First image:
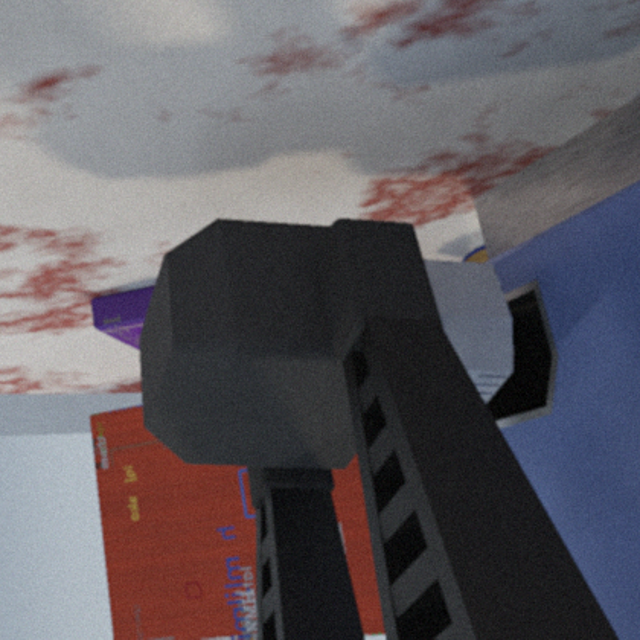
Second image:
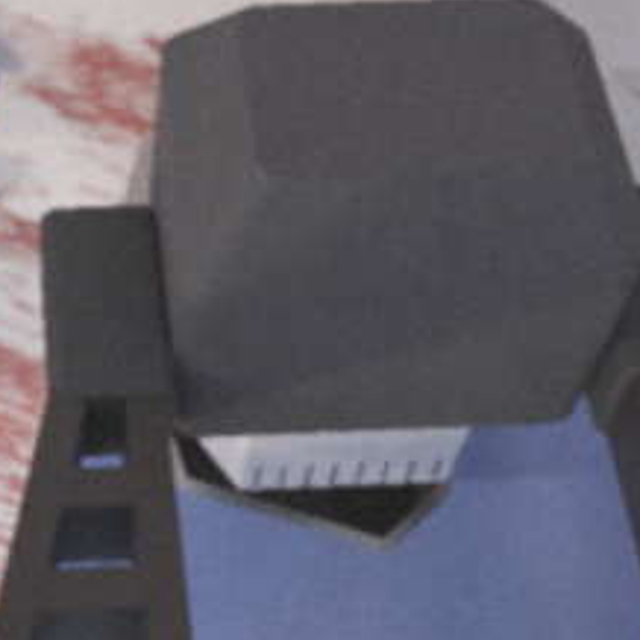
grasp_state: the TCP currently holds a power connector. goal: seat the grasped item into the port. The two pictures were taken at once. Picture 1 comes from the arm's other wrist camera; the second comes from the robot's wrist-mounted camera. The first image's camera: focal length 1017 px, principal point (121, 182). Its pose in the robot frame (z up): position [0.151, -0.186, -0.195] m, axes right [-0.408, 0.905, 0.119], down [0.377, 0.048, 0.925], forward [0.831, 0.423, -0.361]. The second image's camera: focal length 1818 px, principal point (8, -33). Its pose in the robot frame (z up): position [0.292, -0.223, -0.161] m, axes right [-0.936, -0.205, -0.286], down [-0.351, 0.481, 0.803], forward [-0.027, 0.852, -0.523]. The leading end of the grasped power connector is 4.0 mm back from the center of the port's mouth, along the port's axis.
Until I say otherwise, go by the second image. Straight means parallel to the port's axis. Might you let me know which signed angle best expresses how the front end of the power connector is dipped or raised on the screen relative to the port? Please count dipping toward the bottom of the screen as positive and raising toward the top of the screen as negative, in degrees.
+9.3°

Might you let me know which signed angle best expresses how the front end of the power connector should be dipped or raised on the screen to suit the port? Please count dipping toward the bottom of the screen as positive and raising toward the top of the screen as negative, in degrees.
-9.3°

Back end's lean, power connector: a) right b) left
b

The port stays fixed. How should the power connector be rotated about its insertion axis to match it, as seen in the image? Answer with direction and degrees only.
clockwise 18.6 degrees

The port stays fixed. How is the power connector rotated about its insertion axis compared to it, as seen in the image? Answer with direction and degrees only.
counterclockwise 18.6 degrees

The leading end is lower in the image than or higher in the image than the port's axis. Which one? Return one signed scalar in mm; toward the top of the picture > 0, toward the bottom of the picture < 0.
0

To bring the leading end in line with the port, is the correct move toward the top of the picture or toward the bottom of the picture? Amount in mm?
0 mm
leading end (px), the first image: (471, 358)
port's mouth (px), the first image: (493, 364)
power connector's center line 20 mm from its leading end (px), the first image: (325, 351)
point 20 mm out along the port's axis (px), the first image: (360, 374)
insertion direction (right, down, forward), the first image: [0.96, -0.01, 0.29]
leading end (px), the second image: (329, 405)
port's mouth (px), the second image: (301, 426)
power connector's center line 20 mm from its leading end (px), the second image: (362, 272)
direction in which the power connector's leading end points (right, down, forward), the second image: [0.01, 0.66, 0.75]
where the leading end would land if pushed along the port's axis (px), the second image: (319, 421)
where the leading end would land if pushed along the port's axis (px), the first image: (497, 356)
